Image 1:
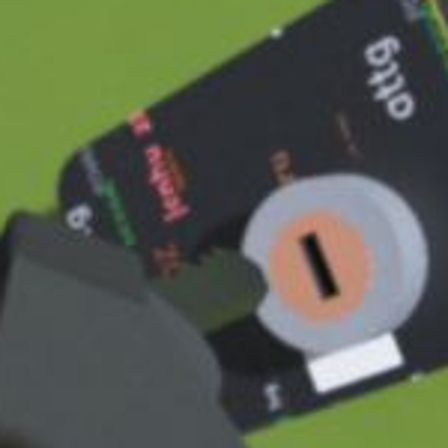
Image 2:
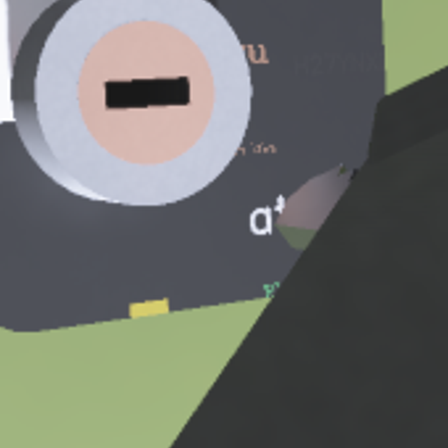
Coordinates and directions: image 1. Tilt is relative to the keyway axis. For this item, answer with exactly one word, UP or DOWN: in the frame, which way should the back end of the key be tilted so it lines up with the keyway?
UP
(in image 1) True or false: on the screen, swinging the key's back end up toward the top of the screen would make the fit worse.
False
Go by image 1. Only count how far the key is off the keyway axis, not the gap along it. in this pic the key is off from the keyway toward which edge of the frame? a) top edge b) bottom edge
a
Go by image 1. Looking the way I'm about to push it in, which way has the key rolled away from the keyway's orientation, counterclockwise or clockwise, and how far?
Counterclockwise, 34°.
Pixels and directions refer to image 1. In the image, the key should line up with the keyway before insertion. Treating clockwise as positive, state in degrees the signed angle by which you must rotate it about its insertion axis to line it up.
+34°
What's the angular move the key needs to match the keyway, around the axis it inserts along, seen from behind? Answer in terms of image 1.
34 degrees clockwise
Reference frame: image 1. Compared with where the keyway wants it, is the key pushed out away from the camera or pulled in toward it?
Pulled in
